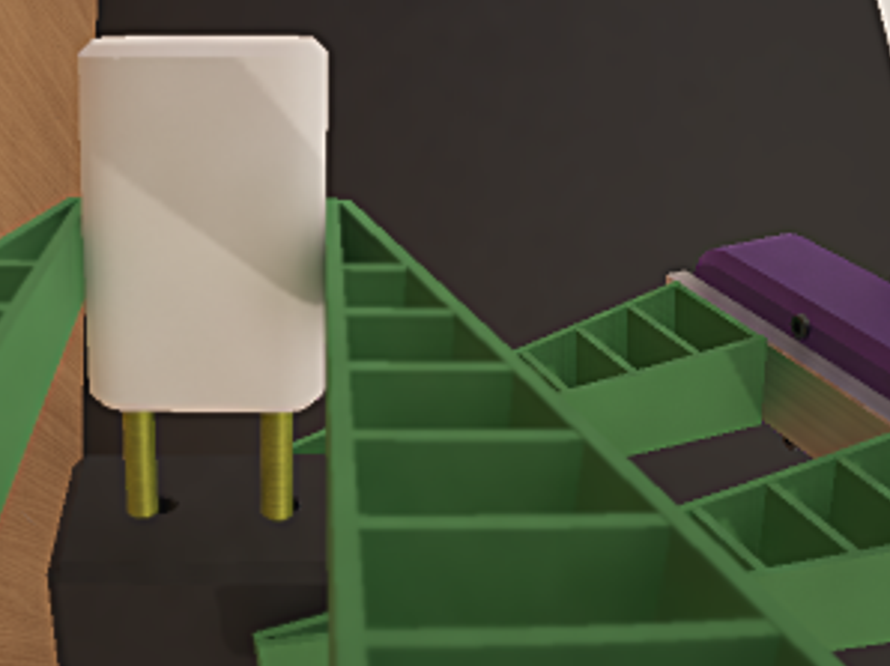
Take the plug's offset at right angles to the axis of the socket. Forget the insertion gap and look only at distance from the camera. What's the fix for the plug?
Move it away from the camera.
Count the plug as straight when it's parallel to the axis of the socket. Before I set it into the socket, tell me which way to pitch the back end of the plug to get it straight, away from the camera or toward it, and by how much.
Toward the camera by 6°
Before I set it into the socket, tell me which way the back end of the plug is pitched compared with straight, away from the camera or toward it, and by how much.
Away from the camera by 6°
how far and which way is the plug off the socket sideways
1.7 mm left
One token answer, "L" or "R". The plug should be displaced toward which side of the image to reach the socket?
R
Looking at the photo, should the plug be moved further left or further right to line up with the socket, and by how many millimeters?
Further right, 1.7 mm
